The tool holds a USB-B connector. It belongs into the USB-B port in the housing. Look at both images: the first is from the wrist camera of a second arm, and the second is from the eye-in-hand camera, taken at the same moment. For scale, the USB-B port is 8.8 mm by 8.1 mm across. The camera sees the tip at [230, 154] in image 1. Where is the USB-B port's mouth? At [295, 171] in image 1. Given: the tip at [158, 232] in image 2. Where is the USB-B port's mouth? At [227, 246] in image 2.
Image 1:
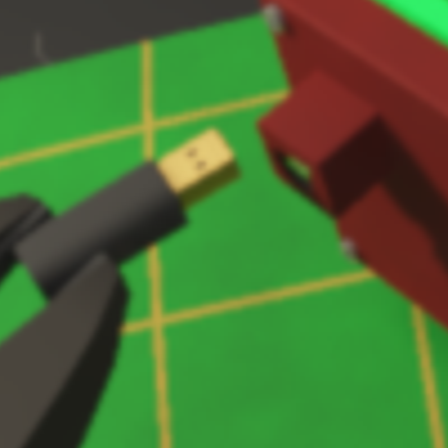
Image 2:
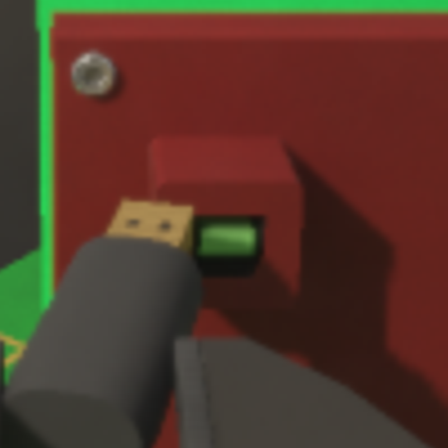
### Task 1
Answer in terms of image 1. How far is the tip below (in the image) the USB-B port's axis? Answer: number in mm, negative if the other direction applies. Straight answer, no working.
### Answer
-10.0
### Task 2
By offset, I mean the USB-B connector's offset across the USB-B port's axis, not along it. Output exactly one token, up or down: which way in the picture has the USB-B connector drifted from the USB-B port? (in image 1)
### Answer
up
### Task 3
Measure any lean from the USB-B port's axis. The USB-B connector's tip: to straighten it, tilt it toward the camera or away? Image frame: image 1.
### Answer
Away, by 10°.
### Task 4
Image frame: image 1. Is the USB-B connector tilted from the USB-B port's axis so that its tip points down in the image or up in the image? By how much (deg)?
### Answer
10° down
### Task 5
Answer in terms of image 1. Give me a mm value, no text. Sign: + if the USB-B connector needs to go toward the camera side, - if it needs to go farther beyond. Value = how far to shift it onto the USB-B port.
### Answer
1.4
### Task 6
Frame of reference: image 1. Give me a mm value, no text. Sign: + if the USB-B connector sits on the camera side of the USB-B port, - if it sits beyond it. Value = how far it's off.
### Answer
-1.4
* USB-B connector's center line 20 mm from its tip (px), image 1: [132, 214]
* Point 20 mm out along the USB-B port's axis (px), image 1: [212, 245]
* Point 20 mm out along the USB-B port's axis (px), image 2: [247, 331]
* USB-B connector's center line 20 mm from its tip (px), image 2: [120, 320]
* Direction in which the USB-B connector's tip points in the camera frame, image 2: [0.24, -0.30, 0.92]
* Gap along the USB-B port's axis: 6.6 mm
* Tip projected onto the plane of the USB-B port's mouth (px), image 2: [155, 208]
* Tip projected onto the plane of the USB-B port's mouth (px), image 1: [257, 131]
